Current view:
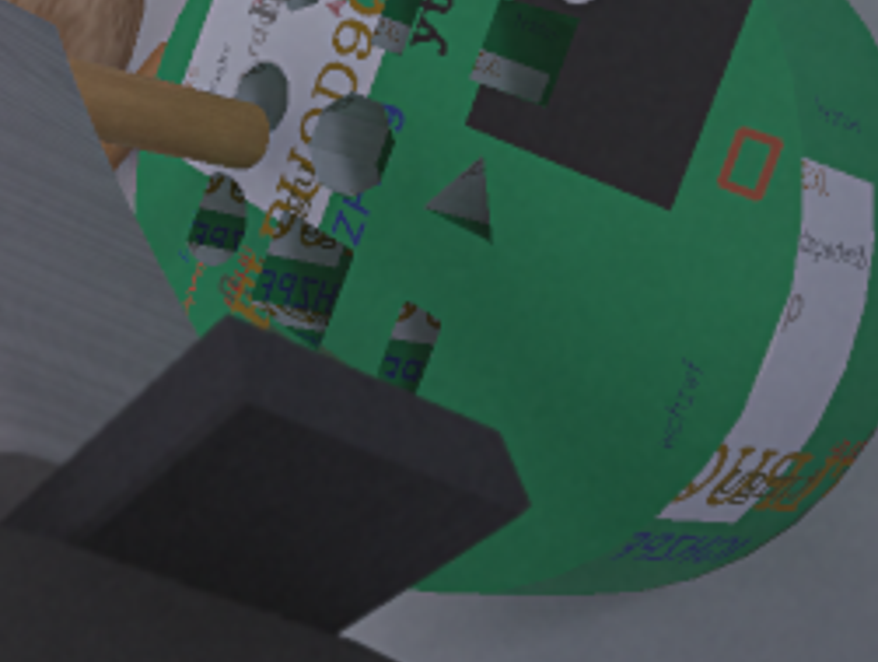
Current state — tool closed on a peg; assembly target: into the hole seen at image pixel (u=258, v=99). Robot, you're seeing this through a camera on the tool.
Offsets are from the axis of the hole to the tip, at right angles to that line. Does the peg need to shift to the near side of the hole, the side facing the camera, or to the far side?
far
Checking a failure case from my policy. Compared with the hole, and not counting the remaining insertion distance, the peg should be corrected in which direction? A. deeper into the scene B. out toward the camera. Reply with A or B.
A
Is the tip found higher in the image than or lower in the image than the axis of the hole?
Lower
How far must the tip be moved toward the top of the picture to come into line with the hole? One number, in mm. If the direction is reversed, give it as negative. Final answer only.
7
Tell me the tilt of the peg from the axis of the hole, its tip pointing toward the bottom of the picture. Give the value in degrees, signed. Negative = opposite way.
-1
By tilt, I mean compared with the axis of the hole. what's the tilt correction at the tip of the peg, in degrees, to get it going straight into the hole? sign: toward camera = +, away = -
+4°
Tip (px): (243, 135)
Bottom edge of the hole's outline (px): (248, 136)
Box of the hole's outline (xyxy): [231, 62, 286, 137]
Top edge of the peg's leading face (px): (251, 102)
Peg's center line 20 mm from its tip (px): (161, 117)
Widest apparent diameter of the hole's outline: 76 px
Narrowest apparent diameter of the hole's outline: 53 px
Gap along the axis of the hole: 9 mm
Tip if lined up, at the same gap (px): (224, 89)
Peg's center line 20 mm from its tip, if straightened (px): (157, 112)
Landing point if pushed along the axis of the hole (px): (277, 145)
